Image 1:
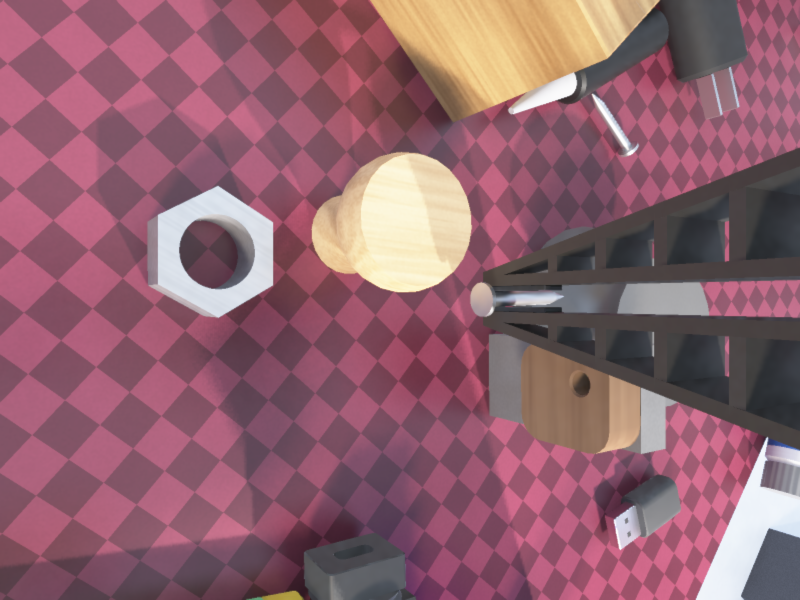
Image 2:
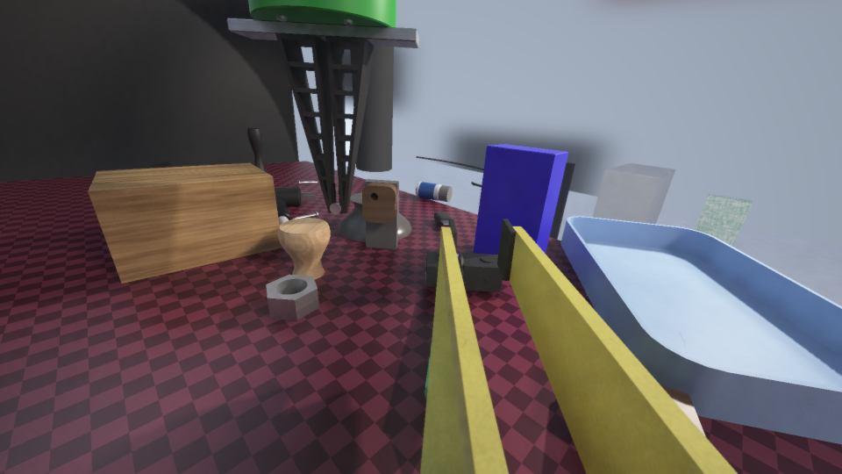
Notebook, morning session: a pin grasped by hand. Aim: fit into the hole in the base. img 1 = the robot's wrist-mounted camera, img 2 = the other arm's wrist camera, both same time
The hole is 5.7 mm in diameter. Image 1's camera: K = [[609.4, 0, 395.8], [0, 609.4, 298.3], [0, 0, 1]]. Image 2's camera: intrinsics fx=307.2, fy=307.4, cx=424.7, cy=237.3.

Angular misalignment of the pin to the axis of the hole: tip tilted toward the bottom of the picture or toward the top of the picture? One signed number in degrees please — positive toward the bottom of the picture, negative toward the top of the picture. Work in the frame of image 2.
2

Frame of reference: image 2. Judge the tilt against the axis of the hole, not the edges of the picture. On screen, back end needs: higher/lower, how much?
Lower, 2°

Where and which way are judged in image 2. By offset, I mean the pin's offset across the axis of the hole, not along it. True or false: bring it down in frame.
False

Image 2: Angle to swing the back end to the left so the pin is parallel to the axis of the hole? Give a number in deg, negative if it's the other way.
1

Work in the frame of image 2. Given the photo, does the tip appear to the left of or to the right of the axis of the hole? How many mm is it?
21.5 mm left

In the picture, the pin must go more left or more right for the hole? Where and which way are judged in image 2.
More right
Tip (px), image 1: (562, 296)
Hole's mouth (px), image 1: (579, 383)
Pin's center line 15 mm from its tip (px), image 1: (518, 298)
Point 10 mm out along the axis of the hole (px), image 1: (549, 387)
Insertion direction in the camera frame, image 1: [0.86, -0.01, 0.52]
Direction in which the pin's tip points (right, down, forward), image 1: [0.84, -0.03, 0.55]
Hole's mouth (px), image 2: (373, 197)
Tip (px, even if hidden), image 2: (345, 199)
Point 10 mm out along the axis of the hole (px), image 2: (371, 200)
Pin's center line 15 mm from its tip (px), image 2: (339, 204)
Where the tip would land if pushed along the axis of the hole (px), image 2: (346, 198)
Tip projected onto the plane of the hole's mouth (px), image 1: (570, 296)
